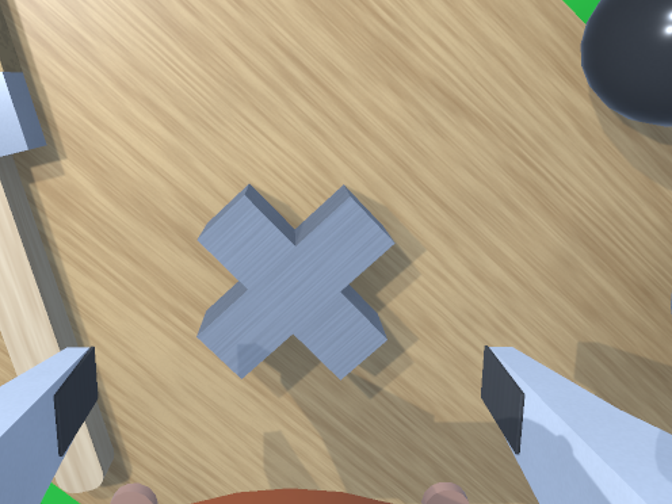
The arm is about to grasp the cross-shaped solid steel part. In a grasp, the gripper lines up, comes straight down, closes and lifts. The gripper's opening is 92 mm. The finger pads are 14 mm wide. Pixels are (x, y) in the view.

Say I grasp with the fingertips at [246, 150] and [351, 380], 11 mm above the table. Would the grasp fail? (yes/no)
no
